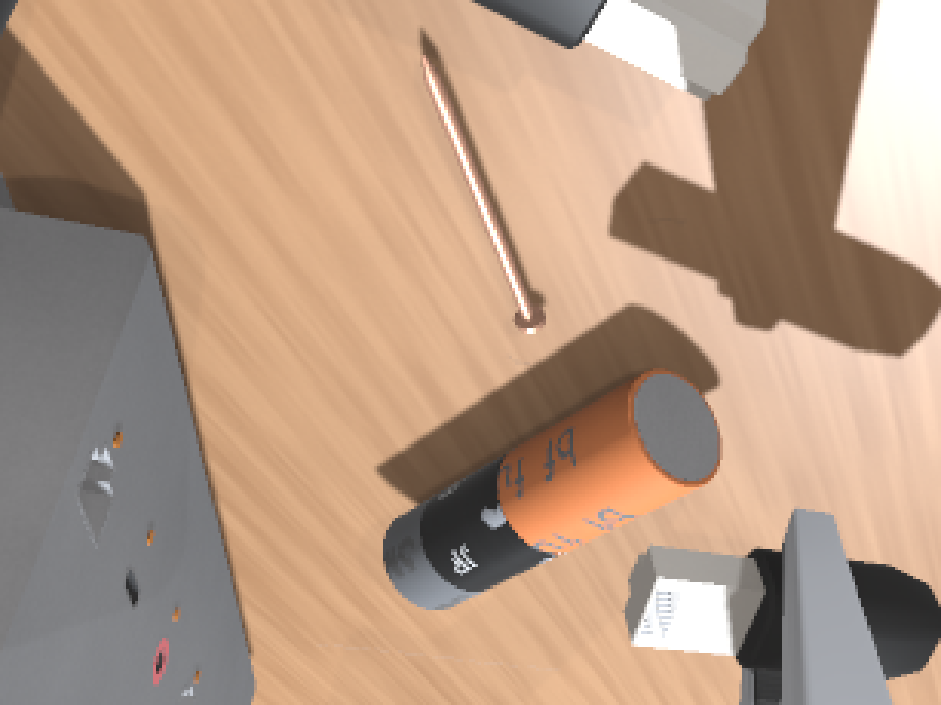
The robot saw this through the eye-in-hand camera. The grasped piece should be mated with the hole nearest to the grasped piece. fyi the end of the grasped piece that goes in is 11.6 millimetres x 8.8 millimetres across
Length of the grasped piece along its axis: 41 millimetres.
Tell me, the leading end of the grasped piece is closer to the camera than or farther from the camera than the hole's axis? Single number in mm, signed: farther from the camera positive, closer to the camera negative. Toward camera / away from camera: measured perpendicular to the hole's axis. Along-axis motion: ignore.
-5.3

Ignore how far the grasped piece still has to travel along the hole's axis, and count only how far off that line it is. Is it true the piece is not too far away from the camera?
Yes

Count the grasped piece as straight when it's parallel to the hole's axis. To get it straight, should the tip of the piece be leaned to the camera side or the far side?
Lean it 14° to the far side.

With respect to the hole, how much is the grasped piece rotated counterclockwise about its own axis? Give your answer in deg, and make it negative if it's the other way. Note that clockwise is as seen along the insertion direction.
-24

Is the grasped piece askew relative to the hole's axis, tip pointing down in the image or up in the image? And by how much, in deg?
Down, 3°
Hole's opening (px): (96, 495)
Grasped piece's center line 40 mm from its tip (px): (911, 626)
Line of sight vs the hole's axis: 73°
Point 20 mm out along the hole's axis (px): (257, 523)
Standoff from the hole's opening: 69.6 mm
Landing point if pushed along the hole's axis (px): (81, 499)
